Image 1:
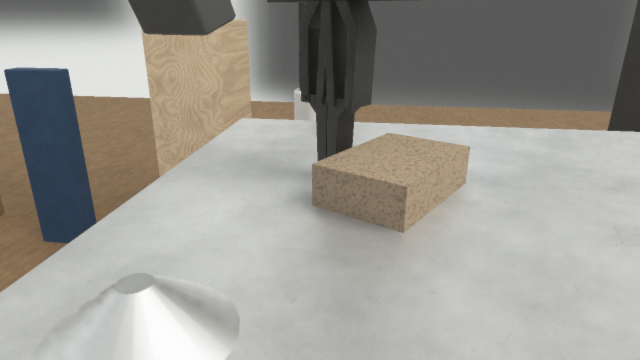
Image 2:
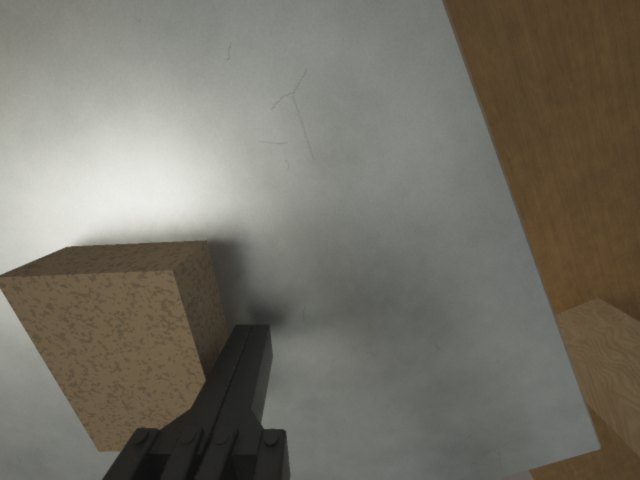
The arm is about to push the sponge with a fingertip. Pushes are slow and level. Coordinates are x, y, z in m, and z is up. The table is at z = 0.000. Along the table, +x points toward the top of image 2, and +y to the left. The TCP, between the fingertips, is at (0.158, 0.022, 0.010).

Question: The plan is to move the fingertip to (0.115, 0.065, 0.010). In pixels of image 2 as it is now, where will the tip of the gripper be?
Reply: (187, 397)

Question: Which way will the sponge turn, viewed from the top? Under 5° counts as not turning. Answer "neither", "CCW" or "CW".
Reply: CW

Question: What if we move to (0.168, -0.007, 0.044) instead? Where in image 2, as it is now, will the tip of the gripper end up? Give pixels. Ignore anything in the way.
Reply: (304, 386)

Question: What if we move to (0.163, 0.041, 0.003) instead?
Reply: (222, 323)

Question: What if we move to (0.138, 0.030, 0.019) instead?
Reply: (238, 384)

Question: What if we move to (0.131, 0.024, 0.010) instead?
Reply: (256, 378)

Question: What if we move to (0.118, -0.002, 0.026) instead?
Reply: (300, 424)
